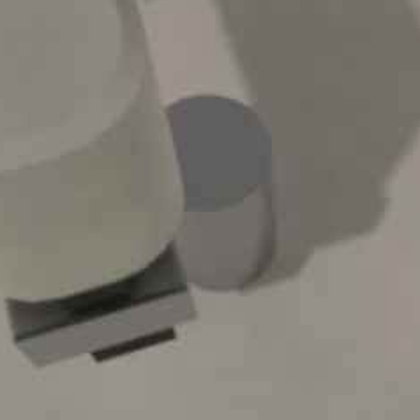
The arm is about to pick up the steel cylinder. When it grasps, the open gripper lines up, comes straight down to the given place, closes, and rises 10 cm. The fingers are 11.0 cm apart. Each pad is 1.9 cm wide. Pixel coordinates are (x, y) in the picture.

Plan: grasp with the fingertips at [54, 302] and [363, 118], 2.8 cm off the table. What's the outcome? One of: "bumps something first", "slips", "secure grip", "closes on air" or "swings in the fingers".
secure grip
